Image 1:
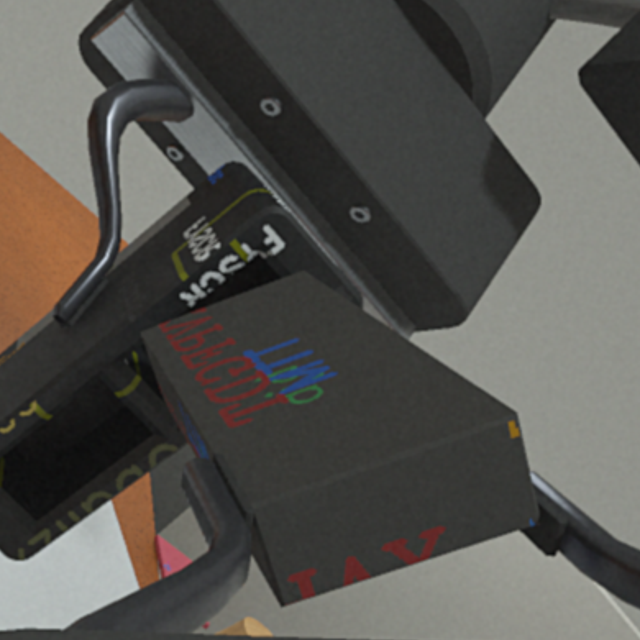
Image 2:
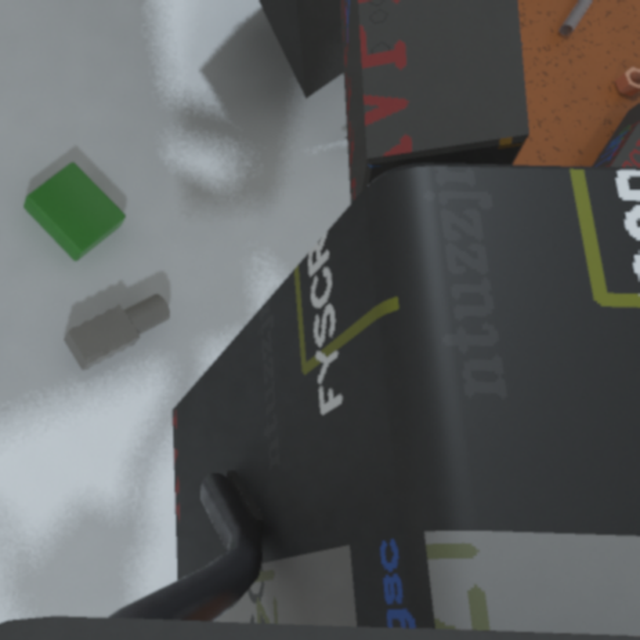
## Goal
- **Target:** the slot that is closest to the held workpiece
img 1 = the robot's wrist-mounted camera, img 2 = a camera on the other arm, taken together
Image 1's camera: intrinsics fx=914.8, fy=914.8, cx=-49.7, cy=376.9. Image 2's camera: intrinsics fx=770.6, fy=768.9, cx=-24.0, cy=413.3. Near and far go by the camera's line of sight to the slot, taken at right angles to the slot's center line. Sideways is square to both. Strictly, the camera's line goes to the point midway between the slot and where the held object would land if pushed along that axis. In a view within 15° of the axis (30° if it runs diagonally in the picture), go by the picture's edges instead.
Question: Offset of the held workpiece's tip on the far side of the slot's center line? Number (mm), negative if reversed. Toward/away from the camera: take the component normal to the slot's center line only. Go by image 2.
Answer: -1.9

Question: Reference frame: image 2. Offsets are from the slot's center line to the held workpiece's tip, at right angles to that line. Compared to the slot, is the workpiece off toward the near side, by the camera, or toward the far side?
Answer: Toward the near side, 1.9 mm.

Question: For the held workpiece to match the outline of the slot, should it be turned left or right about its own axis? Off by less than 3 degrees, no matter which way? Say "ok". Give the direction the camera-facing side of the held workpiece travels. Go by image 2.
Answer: right

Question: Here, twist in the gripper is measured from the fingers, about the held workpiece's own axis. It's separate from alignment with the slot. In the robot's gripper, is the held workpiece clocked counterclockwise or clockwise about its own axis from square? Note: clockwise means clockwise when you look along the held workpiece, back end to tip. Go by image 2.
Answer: counterclockwise

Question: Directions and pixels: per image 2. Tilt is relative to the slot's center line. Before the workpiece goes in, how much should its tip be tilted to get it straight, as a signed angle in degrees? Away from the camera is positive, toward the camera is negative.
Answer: -6.4°

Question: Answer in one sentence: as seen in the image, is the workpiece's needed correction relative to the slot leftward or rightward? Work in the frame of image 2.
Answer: Its needed correction is leftward.

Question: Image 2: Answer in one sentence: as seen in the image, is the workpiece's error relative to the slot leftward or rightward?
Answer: Its error is rightward.

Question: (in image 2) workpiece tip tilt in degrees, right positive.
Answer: -2.7

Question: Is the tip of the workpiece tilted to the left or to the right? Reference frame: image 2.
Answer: The tip is tilted to the left.
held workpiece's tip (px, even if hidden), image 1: [231, 337]
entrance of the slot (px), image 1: [217, 341]
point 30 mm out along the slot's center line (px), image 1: [245, 408]
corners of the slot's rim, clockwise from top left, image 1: [123, 363], [260, 255], [316, 318], [178, 420]
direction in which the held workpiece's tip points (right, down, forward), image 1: [0.01, -0.34, 0.94]
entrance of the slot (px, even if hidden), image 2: [399, 274]
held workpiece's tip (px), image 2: [426, 206]
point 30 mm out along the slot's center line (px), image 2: [376, 76]
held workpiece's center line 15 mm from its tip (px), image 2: [418, 96]
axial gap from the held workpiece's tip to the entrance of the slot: 7.8 mm
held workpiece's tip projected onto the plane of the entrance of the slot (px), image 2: [433, 262]
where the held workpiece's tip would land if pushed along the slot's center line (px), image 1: [225, 322]

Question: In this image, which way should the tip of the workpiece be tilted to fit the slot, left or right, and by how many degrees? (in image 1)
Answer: Right, 6.8 degrees

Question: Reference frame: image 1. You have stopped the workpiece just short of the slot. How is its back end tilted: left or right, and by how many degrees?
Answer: Right, 6.8°
